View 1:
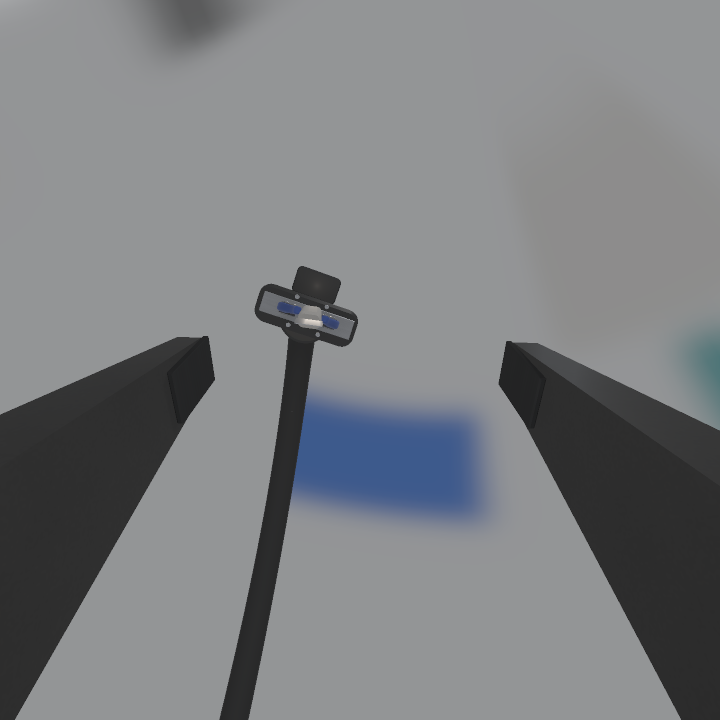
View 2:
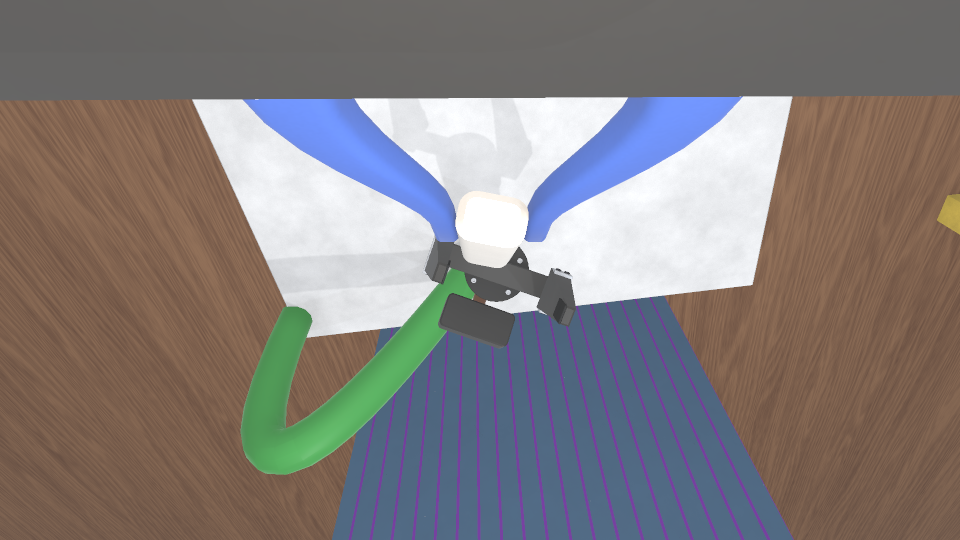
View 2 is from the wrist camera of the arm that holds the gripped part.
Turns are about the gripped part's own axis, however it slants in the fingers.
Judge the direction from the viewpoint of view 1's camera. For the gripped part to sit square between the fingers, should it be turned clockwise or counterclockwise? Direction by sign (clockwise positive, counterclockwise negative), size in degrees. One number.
11
